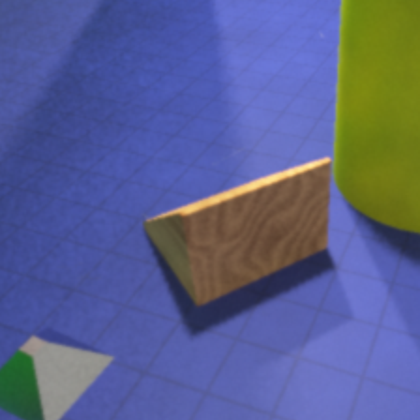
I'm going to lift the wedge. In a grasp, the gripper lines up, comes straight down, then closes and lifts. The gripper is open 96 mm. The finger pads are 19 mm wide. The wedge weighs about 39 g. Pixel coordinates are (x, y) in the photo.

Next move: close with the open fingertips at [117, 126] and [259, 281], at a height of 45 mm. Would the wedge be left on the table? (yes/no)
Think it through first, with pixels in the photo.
Way in: clear.
Between the pads: nothing. They close 4 mm short of it.
Answer: yes
